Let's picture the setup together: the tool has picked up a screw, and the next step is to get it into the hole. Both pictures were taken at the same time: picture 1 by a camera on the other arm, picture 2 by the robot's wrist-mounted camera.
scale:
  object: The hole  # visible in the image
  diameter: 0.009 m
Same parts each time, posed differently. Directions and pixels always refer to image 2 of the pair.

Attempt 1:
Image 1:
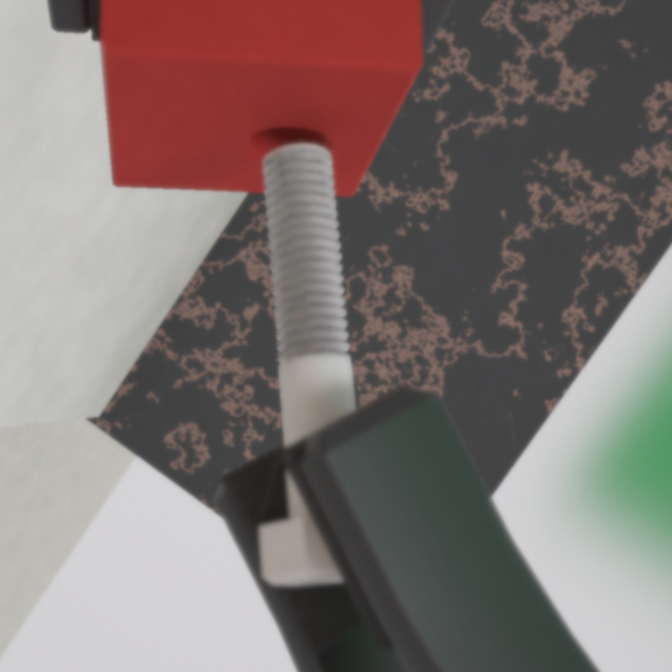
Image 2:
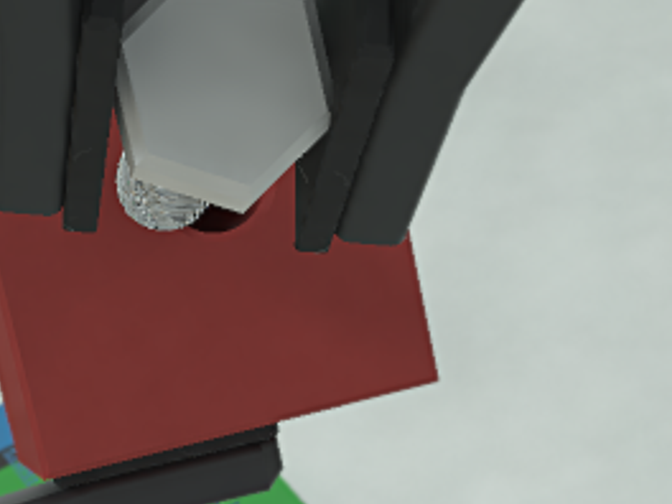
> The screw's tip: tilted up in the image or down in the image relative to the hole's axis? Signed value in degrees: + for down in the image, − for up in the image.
3
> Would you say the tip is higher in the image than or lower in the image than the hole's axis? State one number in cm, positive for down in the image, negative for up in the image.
0.08
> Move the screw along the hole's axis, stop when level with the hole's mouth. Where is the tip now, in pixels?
(157, 185)
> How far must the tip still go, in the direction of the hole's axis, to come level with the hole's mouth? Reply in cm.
0.36 cm

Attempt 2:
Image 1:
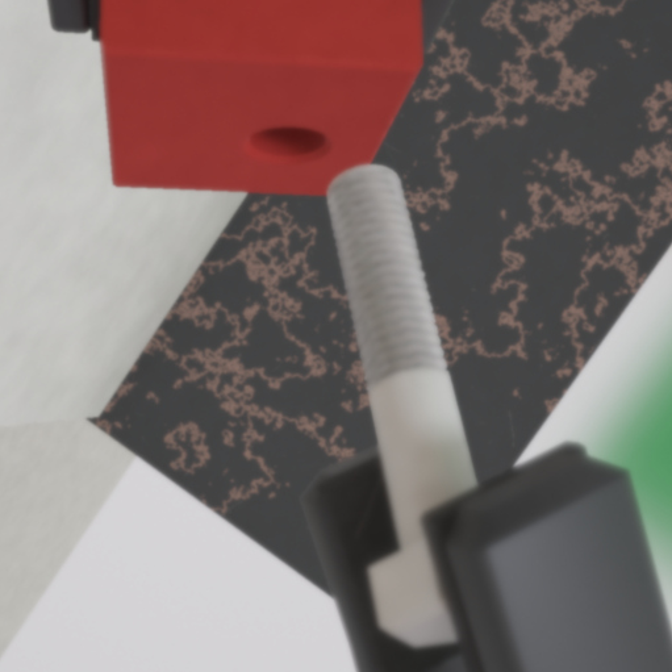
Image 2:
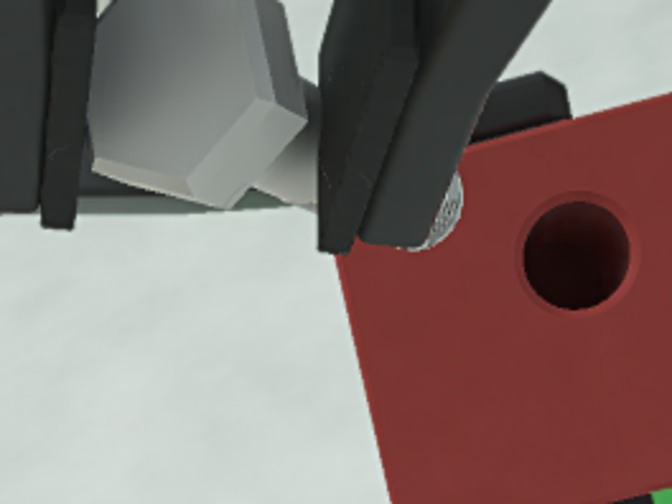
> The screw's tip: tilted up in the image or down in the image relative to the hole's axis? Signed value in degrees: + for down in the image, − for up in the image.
2
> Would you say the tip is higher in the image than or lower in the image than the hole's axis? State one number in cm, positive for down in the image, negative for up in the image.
-0.32
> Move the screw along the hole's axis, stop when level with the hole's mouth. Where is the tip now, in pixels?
(418, 218)
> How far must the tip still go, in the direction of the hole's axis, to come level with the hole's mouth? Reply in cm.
0.98 cm
